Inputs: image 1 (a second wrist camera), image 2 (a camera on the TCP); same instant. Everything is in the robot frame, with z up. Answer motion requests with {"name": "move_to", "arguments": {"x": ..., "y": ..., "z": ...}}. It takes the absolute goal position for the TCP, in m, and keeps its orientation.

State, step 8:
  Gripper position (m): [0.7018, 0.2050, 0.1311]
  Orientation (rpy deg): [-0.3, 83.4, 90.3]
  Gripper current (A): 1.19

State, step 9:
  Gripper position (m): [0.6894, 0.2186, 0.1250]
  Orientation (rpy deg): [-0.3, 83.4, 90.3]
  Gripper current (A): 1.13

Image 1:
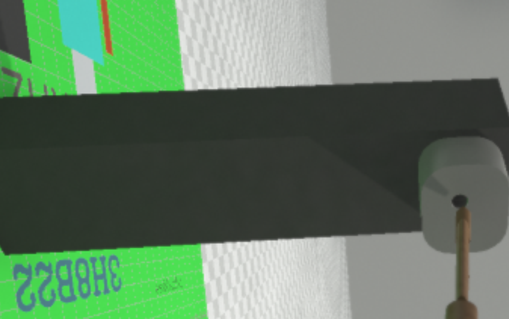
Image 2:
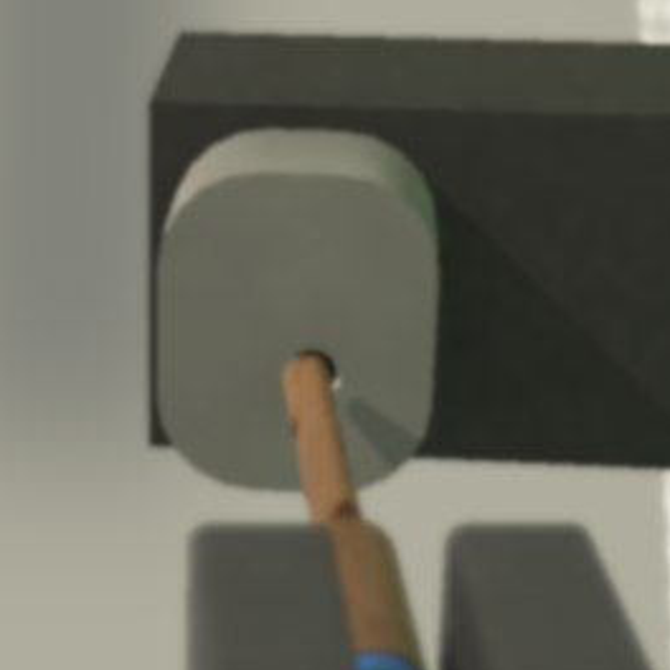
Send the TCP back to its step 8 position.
{"name": "move_to", "arguments": {"x": 0.7018, "y": 0.2050, "z": 0.1311}}
